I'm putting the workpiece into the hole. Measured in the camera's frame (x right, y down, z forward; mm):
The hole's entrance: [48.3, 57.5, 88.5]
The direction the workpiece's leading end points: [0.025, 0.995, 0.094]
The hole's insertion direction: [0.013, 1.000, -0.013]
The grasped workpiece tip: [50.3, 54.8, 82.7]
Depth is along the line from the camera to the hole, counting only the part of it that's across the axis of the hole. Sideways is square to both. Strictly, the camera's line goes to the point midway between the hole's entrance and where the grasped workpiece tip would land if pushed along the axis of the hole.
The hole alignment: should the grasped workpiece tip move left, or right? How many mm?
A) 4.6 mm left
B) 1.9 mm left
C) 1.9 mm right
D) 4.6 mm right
A
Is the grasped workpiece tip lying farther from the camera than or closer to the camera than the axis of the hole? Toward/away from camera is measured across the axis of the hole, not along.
Closer
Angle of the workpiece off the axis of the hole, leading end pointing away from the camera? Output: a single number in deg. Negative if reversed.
+6
